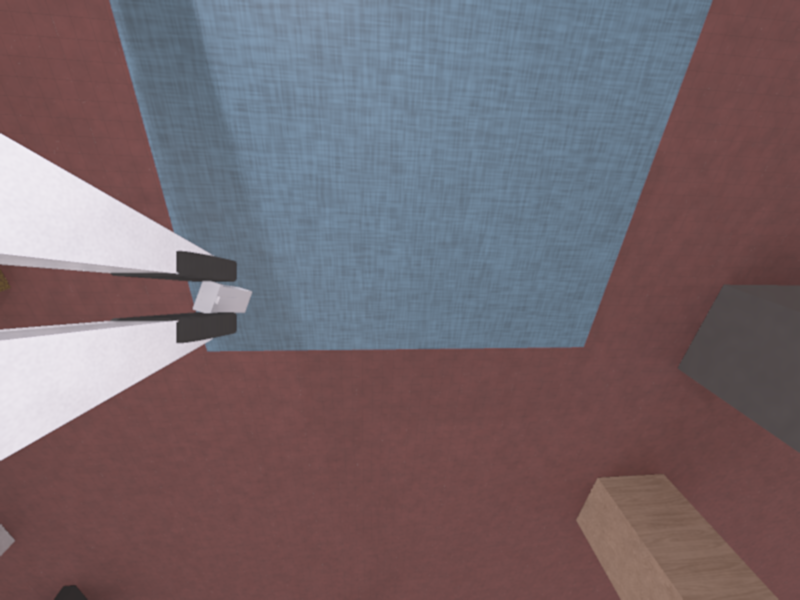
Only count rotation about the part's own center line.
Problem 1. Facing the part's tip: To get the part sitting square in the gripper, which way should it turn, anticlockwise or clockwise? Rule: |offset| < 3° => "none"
clockwise

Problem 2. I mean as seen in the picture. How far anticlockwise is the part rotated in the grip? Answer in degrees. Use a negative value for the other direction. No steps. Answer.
-18

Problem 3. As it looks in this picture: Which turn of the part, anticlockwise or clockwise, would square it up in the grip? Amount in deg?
anticlockwise, 18°
